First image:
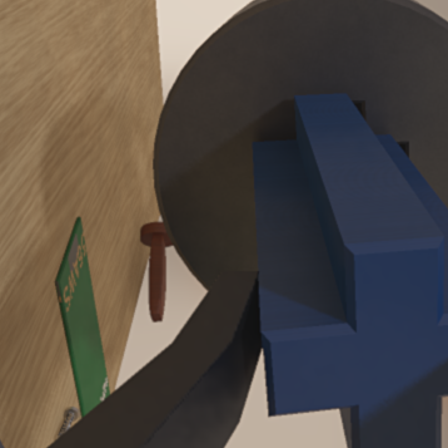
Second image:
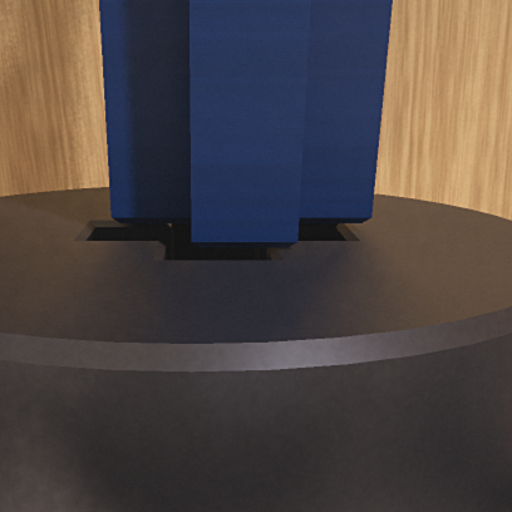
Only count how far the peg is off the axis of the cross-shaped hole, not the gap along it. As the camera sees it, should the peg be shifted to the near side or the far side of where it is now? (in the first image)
the far side
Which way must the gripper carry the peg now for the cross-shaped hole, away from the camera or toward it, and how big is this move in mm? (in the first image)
Away from the camera, 4 mm.
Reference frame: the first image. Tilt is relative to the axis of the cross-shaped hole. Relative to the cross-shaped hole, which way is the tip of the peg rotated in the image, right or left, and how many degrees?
Left, 5 degrees
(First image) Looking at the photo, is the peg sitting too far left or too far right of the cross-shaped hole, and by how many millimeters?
Too far left, 4 mm
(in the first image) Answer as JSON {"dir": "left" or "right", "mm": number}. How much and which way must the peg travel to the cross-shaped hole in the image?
{"dir": "right", "mm": 4}
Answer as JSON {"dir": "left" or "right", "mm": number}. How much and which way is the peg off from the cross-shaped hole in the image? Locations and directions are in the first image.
{"dir": "left", "mm": 4}
